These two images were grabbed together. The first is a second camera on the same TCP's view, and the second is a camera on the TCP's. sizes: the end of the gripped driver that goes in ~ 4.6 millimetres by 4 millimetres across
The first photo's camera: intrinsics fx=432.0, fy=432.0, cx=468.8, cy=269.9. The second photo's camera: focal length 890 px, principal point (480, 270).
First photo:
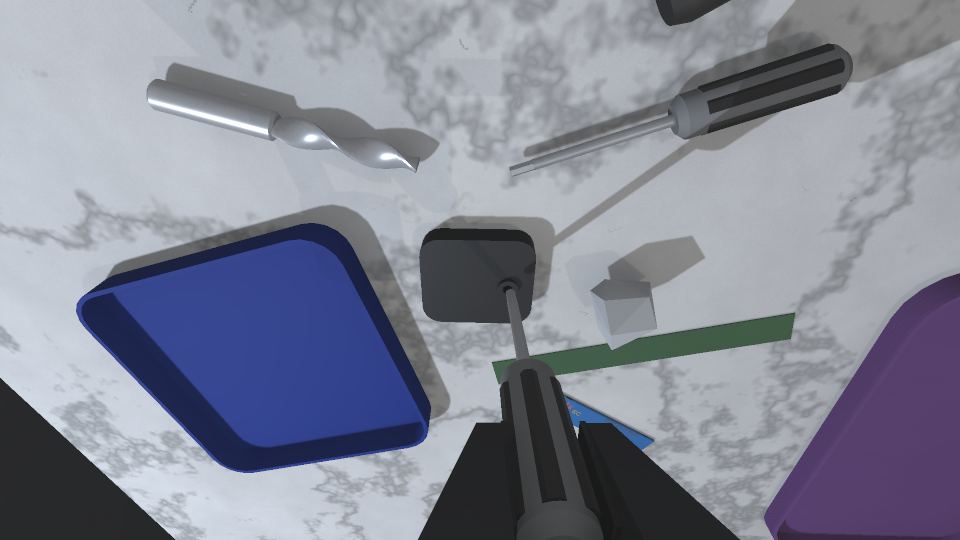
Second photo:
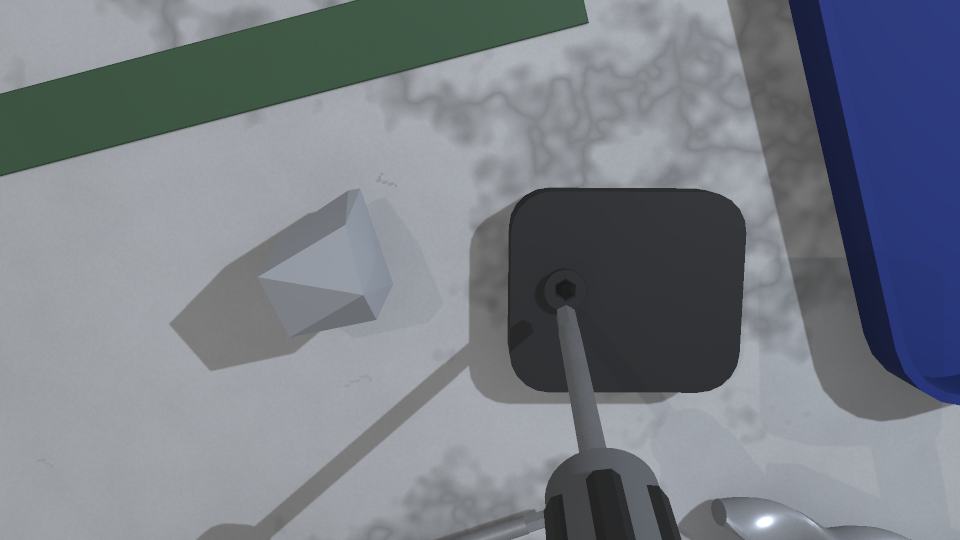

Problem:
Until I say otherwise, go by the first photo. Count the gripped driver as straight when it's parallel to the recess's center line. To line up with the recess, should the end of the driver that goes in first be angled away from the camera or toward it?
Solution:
toward
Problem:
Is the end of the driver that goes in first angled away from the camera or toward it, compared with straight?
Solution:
away
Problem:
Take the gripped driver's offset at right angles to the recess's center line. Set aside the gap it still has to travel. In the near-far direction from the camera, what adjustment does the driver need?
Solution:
Move it farther from the camera.
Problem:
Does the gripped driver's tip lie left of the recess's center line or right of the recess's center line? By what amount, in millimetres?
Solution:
1 mm right
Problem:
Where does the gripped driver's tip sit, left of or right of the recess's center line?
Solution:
Right
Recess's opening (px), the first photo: (507, 289)
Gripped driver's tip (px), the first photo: (510, 292)
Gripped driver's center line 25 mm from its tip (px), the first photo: (515, 317)
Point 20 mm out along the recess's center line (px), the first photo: (509, 315)
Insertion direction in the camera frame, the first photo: [0.03, -0.53, 0.85]
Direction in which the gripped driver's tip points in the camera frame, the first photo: [0.01, -0.36, 0.93]
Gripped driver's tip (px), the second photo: (565, 313)
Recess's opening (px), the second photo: (565, 290)
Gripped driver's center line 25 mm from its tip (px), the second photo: (575, 364)
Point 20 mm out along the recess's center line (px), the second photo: (575, 308)
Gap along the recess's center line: 8 mm
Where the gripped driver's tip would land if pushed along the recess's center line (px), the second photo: (561, 306)
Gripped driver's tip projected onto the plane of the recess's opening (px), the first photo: (509, 283)
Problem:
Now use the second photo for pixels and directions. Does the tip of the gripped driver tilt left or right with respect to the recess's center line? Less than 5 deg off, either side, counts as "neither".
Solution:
neither
